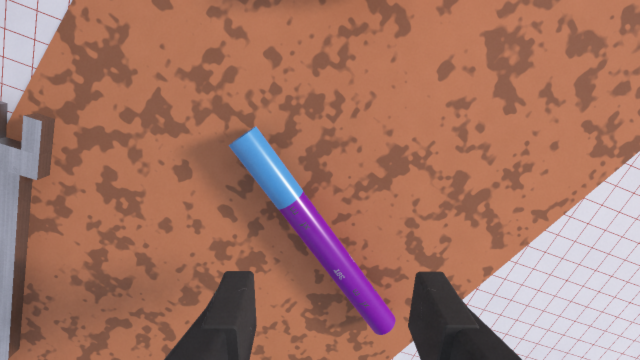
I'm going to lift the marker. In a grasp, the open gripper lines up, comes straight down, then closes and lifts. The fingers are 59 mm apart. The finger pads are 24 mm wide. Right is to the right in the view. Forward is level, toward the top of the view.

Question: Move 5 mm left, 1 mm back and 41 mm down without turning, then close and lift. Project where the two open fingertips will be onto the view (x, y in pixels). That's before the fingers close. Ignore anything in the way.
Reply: (259, 244) and (376, 245)

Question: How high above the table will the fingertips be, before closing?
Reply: 22 mm

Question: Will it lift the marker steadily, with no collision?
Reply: No

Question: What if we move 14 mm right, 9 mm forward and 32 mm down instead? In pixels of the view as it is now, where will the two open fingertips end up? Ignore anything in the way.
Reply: (296, 235) and (421, 236)

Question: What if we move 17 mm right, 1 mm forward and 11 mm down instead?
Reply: (301, 278) and (443, 279)

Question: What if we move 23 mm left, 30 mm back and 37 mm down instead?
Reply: (227, 298) and (341, 298)
